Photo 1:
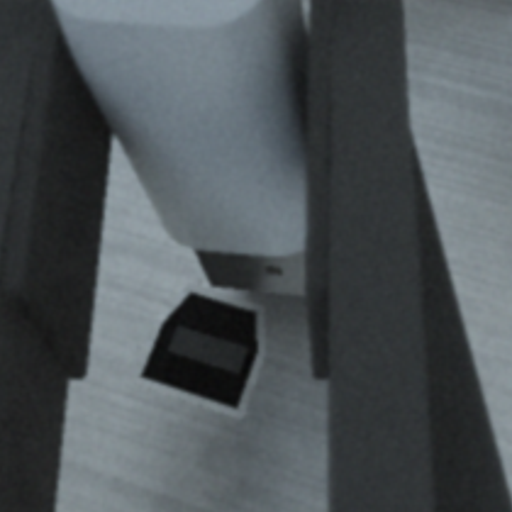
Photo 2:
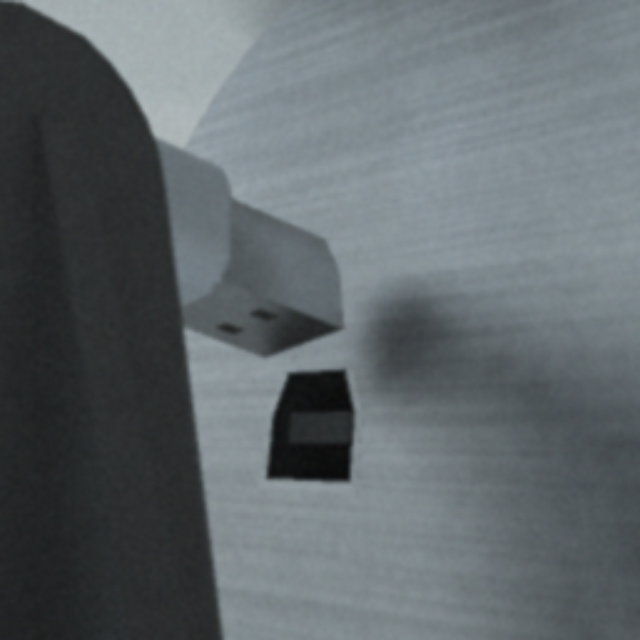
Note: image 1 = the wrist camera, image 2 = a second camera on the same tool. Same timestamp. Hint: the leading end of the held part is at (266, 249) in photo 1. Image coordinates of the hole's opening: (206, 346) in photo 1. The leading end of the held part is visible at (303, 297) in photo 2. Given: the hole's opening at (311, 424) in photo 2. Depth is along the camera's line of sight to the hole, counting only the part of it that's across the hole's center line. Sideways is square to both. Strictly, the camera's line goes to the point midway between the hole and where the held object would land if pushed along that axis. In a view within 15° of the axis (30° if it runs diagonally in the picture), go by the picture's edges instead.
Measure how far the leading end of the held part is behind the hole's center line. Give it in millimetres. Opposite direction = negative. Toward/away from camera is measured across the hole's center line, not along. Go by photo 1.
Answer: 3

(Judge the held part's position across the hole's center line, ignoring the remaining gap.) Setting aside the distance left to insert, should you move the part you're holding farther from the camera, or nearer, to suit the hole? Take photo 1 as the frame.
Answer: Nearer

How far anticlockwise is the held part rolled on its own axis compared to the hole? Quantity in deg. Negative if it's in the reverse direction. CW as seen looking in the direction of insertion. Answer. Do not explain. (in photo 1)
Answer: 12

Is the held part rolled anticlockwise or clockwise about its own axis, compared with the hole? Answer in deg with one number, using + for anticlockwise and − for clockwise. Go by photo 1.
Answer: 12
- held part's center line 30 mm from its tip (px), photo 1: (207, 74)
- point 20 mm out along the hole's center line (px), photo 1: (158, 262)
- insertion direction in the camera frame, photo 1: [0.07, 0.53, 0.84]
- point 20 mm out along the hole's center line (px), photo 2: (97, 347)
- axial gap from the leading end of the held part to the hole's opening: 5 mm
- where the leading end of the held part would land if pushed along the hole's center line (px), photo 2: (351, 317)
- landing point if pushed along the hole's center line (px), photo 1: (273, 270)
